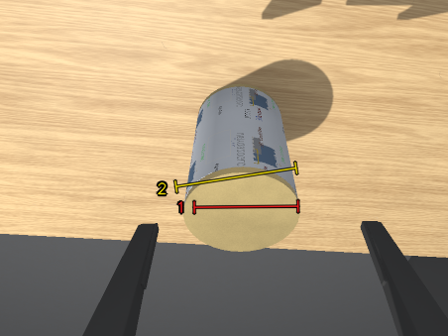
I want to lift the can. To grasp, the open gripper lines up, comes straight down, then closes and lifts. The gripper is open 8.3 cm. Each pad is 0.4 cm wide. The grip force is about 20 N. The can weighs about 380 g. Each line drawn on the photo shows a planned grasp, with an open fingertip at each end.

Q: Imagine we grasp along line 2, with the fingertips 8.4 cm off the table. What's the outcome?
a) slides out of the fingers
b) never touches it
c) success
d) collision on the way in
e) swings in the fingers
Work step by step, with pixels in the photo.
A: Open fingertips: (176, 186) and (296, 168)
Way in: clear.
The fingers overlap it by 2.6 cm from their tips.
Width at the pads: 7.1 cm
Once gripped, the pads press on it about 15° from head-on.
Weight: about 380 g
Center of mass: (240, 161), 1.0 cm horizontally from the middle of where it's gripped
The pads can hold that.
Answer: c
